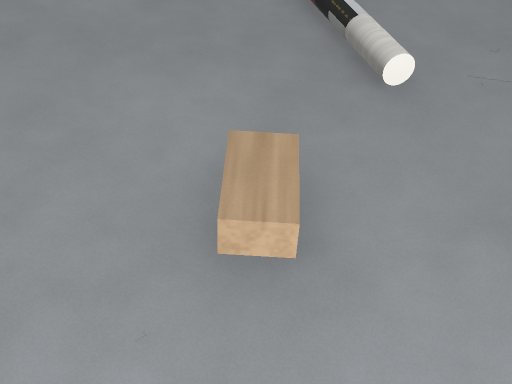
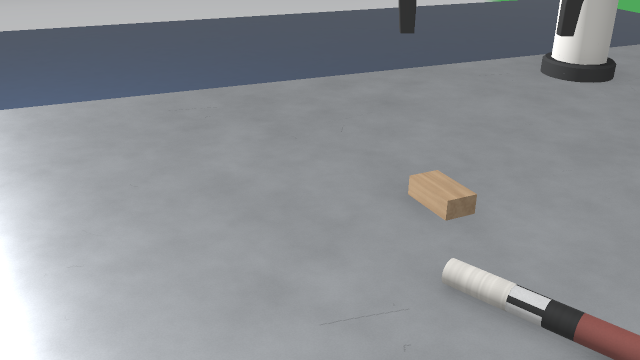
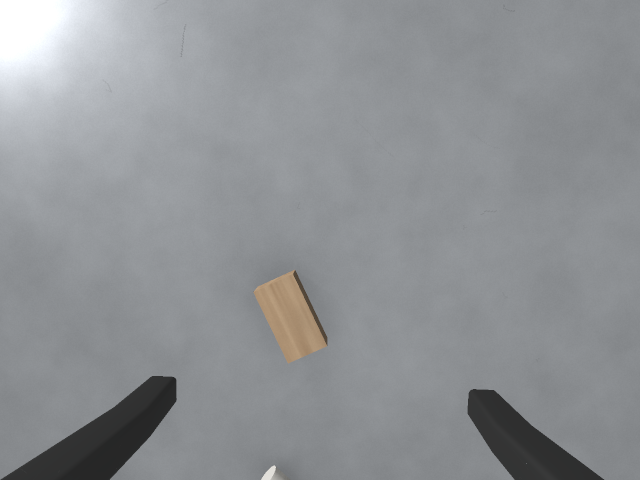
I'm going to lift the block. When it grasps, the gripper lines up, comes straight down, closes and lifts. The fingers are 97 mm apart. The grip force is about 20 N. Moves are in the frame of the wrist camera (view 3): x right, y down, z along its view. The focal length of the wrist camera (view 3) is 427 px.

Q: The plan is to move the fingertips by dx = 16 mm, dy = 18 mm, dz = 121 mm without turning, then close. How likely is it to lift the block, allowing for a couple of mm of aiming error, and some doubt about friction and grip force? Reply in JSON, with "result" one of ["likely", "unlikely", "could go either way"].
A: {"result": "unlikely"}

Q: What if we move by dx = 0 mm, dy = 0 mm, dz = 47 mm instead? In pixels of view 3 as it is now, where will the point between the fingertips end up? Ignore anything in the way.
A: (320, 357)

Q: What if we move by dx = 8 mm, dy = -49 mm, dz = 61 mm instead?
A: (338, 245)

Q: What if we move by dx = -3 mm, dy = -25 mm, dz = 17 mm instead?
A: (314, 313)

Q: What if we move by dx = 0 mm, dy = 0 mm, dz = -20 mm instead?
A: (321, 421)

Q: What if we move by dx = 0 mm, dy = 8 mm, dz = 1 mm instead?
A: (321, 418)

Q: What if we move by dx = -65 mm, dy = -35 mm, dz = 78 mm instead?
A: (195, 272)

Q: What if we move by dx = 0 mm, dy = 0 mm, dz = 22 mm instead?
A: (321, 375)

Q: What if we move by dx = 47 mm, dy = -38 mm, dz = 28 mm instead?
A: (438, 275)
